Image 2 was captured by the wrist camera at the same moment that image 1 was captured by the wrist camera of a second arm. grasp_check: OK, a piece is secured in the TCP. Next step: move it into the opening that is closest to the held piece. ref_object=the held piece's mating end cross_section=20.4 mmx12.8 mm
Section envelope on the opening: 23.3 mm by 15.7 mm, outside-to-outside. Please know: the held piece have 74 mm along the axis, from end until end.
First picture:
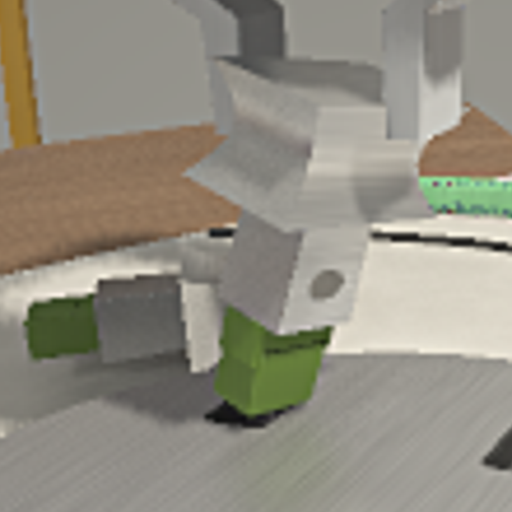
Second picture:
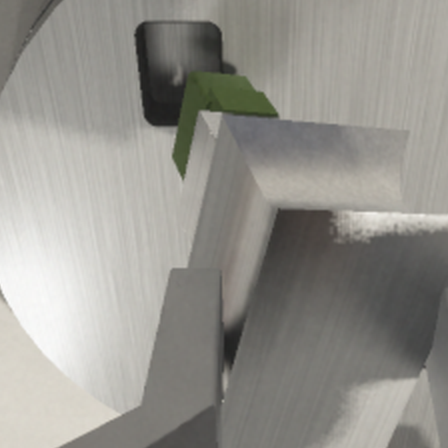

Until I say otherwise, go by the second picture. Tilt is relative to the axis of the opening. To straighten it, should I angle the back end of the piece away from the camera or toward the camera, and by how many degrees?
Away from the camera, 9 degrees
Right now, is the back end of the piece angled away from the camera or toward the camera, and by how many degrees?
Toward the camera, 9 degrees
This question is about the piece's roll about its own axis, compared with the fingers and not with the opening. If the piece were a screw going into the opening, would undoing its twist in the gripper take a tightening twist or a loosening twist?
It would take a loosening twist of 14 degrees.
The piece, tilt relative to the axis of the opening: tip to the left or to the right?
left
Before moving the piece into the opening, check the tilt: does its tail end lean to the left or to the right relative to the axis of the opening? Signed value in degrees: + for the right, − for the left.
17
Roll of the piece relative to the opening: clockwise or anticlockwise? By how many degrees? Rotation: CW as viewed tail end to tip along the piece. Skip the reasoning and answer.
15° clockwise
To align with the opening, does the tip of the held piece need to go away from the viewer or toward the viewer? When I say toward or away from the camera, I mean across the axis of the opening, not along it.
toward
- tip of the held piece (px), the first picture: (262, 395)
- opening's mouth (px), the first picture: (259, 403)
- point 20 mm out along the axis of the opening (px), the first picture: (250, 322)
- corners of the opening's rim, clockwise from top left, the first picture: (203, 418), (257, 381), (312, 388), (260, 427)
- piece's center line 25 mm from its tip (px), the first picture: (287, 295)
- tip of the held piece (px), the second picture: (208, 117)
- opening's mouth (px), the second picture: (181, 76)
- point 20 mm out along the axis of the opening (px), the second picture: (174, 132)
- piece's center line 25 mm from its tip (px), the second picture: (242, 177)
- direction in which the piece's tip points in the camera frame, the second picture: [-0.30, -0.60, 0.74]
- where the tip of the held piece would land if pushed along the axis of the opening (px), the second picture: (209, 102)
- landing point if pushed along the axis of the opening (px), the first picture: (264, 417)
